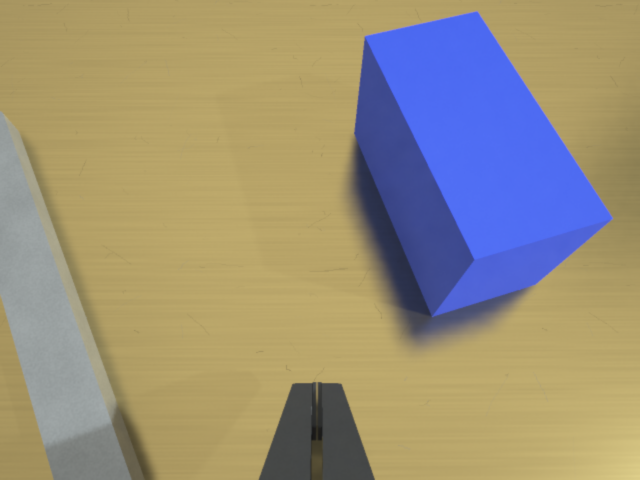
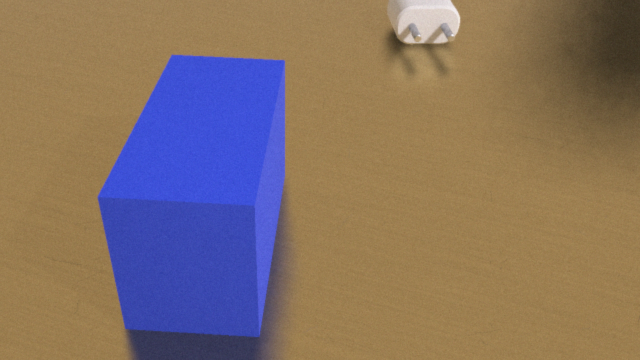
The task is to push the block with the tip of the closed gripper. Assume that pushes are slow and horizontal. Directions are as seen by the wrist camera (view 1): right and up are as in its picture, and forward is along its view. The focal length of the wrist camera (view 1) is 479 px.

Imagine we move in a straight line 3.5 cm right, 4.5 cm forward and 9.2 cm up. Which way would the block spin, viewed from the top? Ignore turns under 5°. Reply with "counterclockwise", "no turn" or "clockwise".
clockwise
